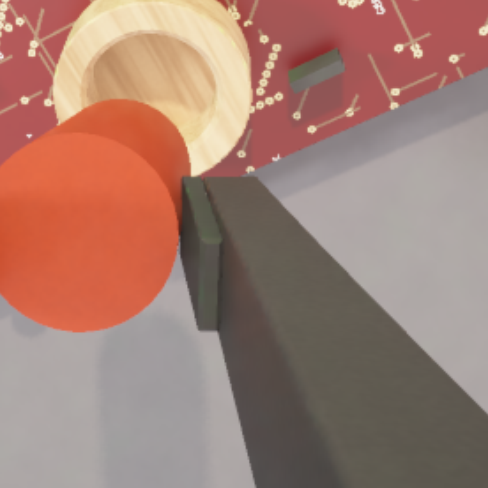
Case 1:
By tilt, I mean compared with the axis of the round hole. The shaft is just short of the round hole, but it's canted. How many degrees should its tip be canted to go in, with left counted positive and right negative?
+3°
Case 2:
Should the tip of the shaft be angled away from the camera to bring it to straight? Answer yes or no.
no
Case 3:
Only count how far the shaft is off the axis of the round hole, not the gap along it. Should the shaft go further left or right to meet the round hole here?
right
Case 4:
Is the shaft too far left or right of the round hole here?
left
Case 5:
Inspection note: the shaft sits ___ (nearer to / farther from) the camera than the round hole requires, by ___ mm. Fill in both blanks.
Farther from, 3.0 mm
